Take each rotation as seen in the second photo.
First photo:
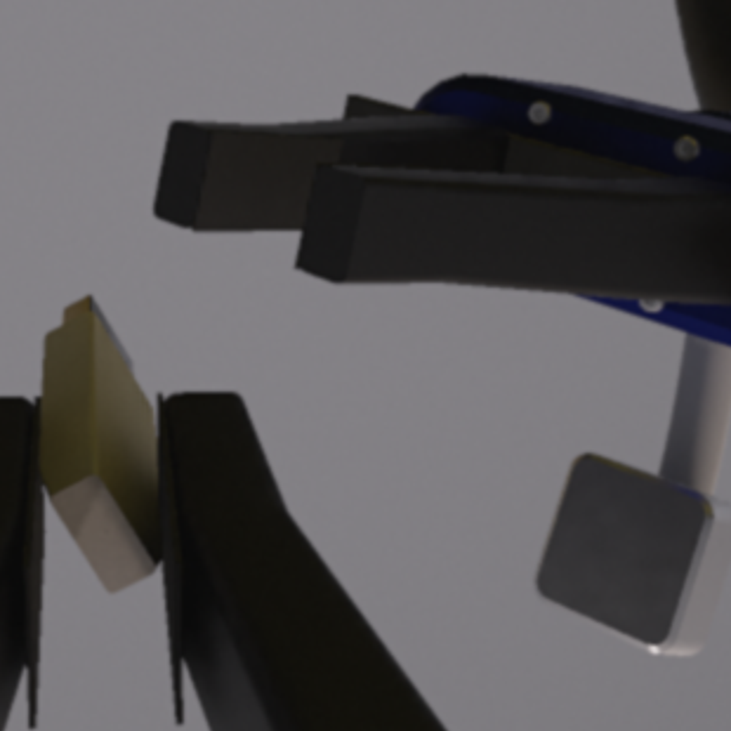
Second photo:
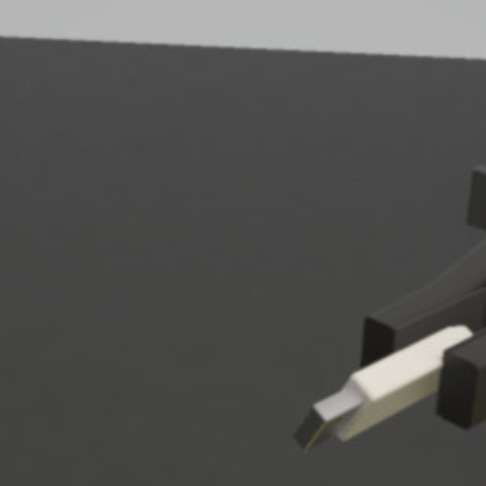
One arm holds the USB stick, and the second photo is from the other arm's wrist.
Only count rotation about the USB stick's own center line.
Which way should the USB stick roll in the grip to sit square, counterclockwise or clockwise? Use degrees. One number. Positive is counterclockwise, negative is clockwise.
28

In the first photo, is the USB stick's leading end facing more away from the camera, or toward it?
Away

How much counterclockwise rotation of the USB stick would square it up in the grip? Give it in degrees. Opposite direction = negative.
28
